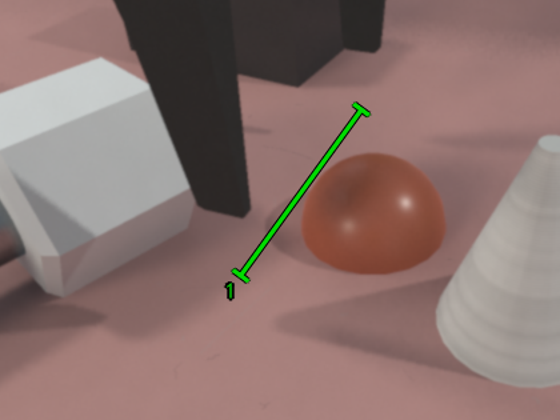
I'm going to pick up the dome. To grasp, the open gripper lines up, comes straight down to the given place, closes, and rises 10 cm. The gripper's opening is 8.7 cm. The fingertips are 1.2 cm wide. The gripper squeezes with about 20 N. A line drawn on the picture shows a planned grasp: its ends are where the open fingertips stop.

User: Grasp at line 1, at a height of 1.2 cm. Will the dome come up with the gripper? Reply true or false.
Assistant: false
